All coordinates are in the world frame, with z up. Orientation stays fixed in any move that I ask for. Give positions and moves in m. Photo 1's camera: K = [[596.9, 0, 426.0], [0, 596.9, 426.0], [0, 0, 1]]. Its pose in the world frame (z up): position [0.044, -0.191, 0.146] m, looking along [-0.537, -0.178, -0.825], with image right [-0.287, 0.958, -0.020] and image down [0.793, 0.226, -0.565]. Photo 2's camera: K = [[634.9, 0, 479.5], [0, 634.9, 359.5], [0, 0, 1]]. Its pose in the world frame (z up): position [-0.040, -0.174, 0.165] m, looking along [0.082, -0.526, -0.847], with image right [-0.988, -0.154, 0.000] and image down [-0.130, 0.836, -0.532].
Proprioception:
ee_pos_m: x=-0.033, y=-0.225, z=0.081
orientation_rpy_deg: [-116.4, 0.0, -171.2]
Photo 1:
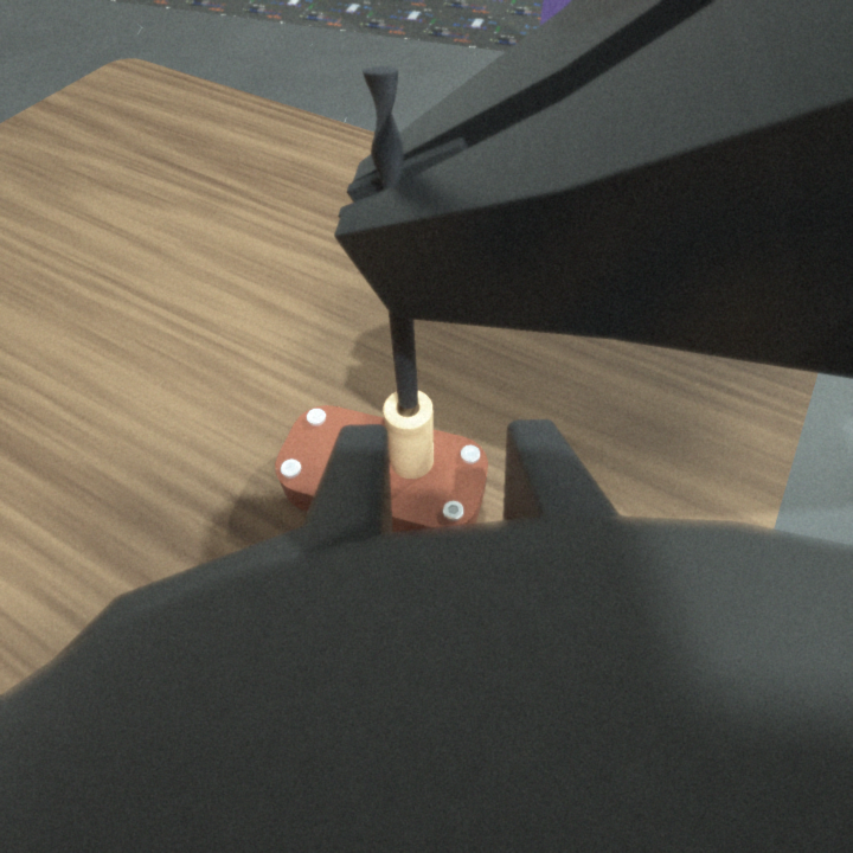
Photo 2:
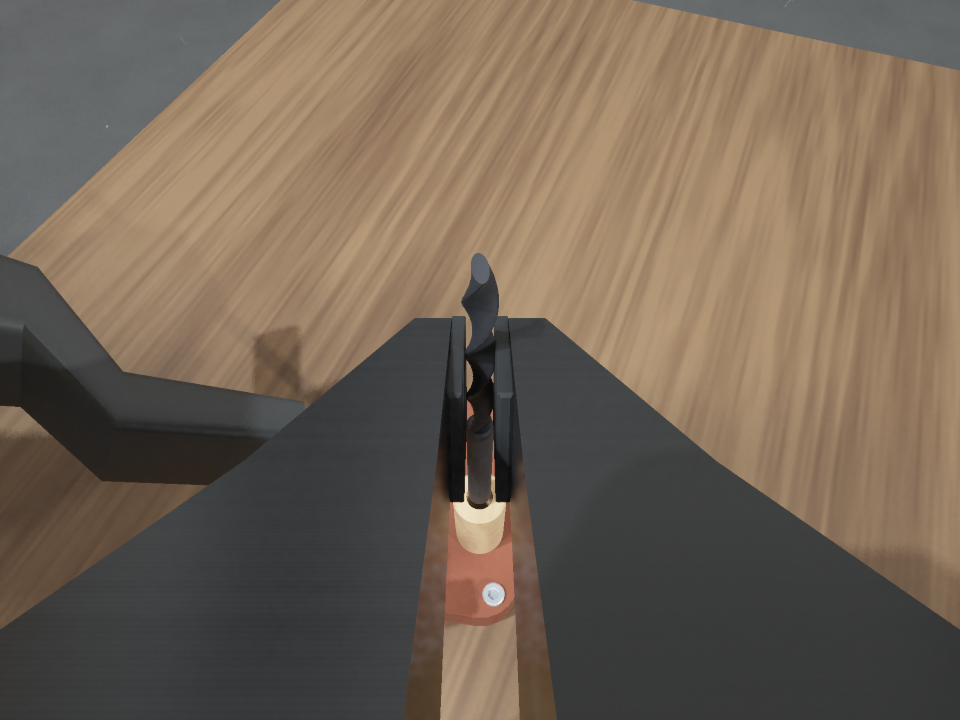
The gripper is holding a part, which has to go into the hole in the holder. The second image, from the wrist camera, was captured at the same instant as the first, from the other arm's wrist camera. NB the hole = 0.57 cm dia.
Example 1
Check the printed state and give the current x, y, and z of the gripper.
x=-0.033, y=-0.225, z=0.081
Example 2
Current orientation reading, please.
[-116.4, 0.0, -171.2]
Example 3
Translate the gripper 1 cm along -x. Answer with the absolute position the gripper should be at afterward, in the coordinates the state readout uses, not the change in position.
x=-0.043, y=-0.225, z=0.081
